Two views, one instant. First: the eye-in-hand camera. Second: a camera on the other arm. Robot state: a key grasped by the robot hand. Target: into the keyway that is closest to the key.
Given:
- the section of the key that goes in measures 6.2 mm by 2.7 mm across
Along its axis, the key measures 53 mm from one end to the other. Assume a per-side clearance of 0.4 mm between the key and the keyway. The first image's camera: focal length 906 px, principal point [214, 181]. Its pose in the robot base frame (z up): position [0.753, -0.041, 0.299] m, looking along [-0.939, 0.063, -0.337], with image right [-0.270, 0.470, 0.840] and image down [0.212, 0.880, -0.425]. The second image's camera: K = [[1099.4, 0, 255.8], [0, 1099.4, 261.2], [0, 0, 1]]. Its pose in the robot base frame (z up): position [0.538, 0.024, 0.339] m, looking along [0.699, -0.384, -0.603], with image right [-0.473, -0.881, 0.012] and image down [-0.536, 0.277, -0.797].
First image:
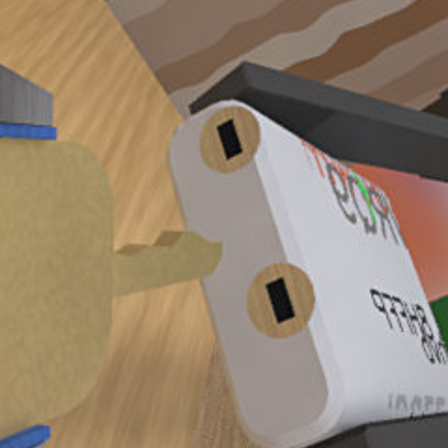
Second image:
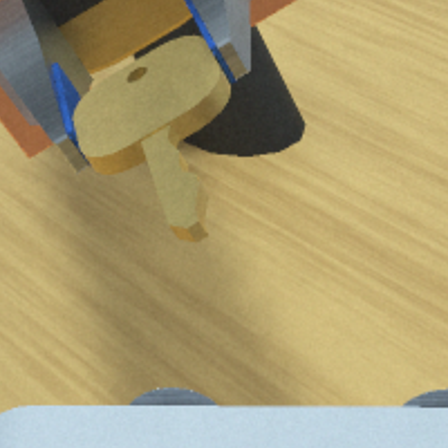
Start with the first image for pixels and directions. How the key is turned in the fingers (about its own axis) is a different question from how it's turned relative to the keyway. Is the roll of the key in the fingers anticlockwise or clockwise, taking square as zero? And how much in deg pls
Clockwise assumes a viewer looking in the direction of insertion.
0.0 degrees
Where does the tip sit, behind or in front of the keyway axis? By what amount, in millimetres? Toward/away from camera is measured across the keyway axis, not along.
In front, 4.3 mm
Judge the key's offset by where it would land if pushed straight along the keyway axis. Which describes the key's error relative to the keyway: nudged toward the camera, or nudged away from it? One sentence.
It's nudged toward the camera.
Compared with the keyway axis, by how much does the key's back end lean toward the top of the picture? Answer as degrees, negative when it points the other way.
-11.9
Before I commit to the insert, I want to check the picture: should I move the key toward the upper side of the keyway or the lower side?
Move it toward the lower side in the picture.
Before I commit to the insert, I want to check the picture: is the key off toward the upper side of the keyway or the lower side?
It's off toward the upper side in the picture.
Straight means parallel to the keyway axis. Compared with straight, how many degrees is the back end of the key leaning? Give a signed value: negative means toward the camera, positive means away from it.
-8.3°
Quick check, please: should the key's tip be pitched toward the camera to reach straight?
Yes
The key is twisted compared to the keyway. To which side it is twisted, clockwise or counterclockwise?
Clockwise
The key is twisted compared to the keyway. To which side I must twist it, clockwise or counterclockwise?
Counterclockwise
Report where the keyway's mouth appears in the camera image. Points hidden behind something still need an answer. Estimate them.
[280, 300]
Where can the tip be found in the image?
[212, 248]
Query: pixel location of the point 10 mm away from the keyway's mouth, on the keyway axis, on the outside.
[251, 292]
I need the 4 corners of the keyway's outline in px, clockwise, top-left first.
[265, 284], [283, 276], [295, 316], [277, 324]
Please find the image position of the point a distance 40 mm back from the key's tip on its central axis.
[21, 281]
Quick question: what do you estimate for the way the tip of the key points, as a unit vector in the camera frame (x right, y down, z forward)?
[0.43, -0.01, 0.90]
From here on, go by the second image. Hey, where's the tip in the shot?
[197, 232]
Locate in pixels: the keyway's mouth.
[174, 429]
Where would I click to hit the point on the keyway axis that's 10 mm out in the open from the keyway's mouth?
[181, 371]
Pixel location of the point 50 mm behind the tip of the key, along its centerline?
[140, 77]
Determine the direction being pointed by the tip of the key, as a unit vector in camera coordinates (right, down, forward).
[0.24, 0.54, -0.81]
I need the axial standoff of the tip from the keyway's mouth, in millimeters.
31.0 mm
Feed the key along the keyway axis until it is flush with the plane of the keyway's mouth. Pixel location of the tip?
[181, 387]
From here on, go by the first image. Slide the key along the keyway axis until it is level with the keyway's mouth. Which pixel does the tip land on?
[311, 280]
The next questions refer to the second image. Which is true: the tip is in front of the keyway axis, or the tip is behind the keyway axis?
In front
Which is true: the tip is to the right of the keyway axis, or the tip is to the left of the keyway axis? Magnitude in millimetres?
Right, 0.2 mm
